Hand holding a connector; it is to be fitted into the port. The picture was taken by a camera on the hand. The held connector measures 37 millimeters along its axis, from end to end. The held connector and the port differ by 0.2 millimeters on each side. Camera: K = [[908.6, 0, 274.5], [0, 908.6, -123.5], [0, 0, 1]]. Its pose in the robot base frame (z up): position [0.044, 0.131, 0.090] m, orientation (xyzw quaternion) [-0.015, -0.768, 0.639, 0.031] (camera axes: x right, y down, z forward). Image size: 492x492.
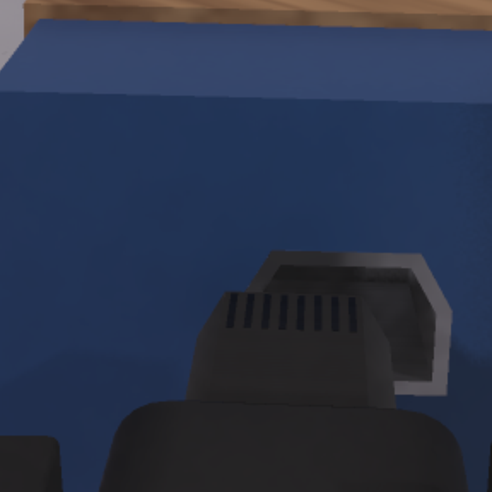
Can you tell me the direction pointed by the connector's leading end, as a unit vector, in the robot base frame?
[-0.11, -0.99, 0.02]
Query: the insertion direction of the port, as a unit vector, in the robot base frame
[-0.06, -1.00, 0.00]
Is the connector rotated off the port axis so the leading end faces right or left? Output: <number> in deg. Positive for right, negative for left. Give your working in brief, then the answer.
Leading end at [292, 348]
10 mm back along its center line: [287, 464]
If it were straight, that would be at [296, 461]
The difference has a component of 8.9 px left
At about 16.38 px/mm, that's 8.9 / 16.38 = 0.5 mm
Its tail end leans asin(0.5 / 10) = 3° that way, so its leading end points right
=> 3
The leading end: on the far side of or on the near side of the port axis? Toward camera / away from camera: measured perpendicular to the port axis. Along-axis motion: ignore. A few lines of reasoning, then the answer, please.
Leading end at [292, 348], port at [343, 323]
Gap along the axis ≈ 4.4 mm
Pushed straight in, it lands at [291, 308]
Its miss has a component of 18.0 px to the near side
Scale that way ≈ 11.68 px/mm
Offset = 18.0 / 11.68 = 1.5 mm
=> Near side
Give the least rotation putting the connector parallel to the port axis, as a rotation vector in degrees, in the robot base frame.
[1, 0, 3]
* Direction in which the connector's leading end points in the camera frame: [0.05, -0.20, 0.98]
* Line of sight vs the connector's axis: 39°
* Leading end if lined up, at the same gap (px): [347, 363]
